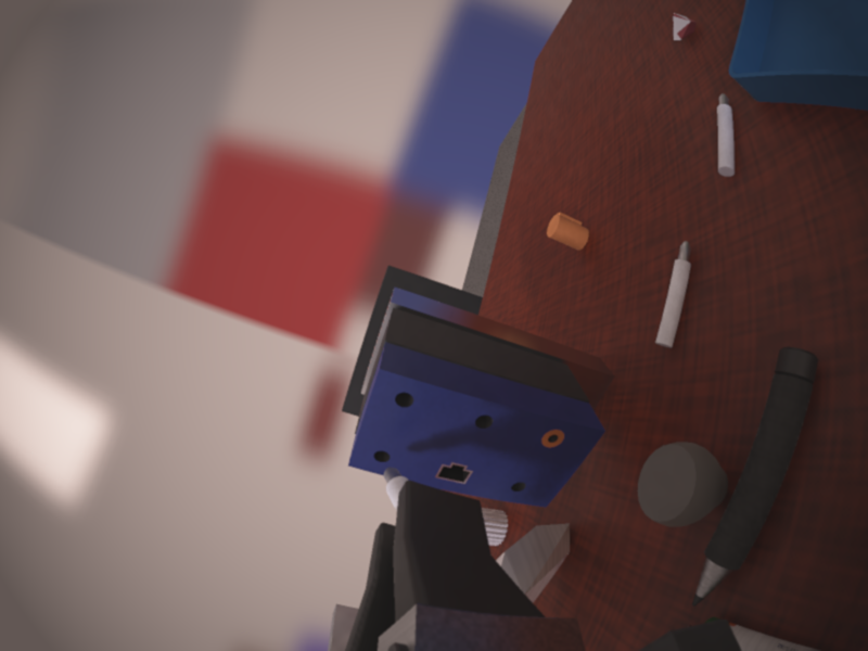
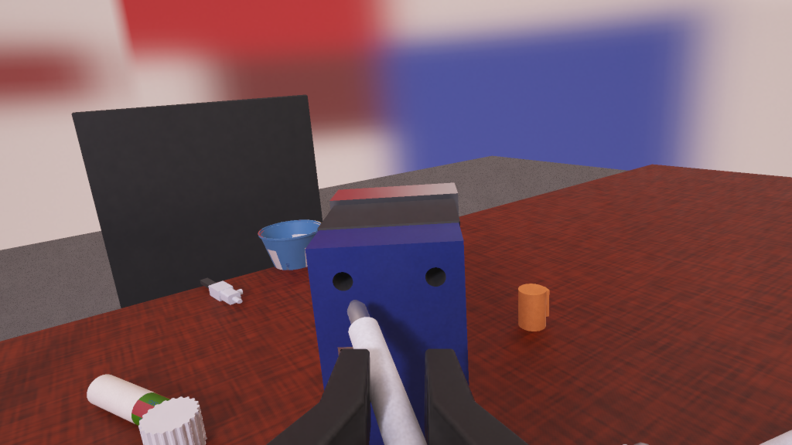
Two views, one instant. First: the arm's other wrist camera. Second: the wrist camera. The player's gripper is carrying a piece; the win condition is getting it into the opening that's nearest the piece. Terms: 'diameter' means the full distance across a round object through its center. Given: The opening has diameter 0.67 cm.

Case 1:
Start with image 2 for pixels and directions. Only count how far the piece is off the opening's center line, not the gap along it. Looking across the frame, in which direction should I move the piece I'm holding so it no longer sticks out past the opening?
To the left.
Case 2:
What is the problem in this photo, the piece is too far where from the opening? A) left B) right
B
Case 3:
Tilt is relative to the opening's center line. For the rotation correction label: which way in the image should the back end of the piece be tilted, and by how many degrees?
Left, 24°
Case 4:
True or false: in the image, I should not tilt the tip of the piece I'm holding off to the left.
True
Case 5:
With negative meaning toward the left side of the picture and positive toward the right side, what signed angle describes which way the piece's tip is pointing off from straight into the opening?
-24°
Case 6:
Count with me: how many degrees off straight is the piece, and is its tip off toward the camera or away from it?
7 degrees, toward the camera.
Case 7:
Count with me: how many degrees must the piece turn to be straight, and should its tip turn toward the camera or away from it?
7 degrees, away from the camera.
